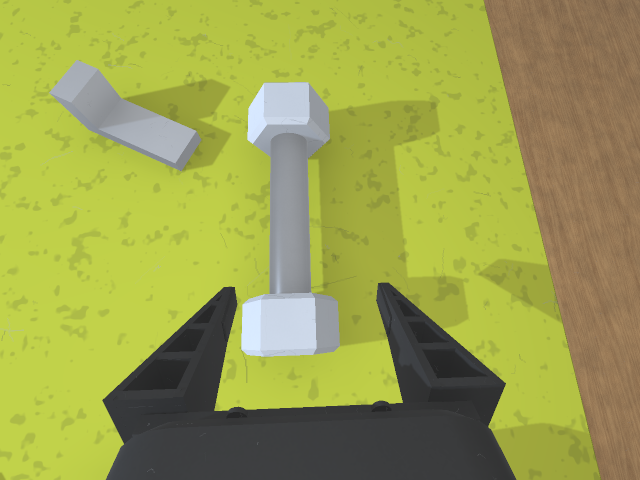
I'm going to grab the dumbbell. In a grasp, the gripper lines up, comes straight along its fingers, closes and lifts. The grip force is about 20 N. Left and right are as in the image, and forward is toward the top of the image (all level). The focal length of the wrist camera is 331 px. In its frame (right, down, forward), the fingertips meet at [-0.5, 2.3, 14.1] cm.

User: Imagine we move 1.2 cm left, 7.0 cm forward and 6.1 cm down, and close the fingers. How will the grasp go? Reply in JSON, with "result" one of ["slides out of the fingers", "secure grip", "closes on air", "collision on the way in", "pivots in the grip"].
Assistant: {"result": "secure grip"}
